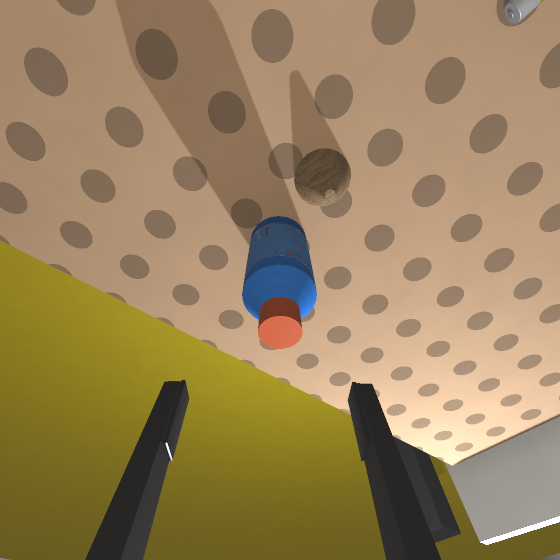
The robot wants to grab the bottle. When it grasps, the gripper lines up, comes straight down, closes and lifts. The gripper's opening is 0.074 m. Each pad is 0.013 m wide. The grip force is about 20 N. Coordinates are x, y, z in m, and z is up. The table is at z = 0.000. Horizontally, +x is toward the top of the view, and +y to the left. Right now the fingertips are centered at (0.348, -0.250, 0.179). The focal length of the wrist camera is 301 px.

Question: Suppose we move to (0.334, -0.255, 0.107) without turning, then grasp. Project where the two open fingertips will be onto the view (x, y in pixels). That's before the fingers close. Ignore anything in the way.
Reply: (224, 312) and (332, 314)

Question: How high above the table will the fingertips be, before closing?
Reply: 0.107 m

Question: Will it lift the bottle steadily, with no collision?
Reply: Yes.
